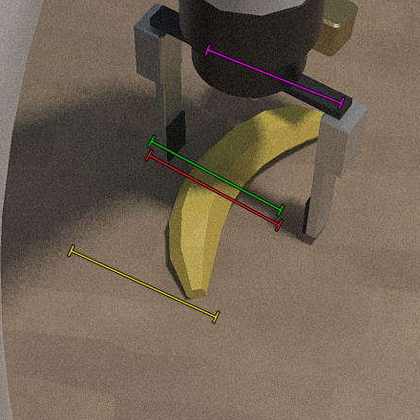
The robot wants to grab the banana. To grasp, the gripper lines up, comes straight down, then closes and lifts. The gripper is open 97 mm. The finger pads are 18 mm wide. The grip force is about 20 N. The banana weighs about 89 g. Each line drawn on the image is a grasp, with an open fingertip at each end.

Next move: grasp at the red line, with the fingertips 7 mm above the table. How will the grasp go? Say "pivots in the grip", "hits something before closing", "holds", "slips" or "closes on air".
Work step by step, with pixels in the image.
Open fingertips: (148, 155) and (279, 225)
Way in: clear.
The fingers overlap it by 22 mm from their tips.
Width at the pads: 34 mm
Once gripped, the pads press on it head-on.
Weight: about 89 g
Center of mass: (232, 177), 13 mm horizontally from the middle of where it's gripped
The pads can hold that.
Answer: holds
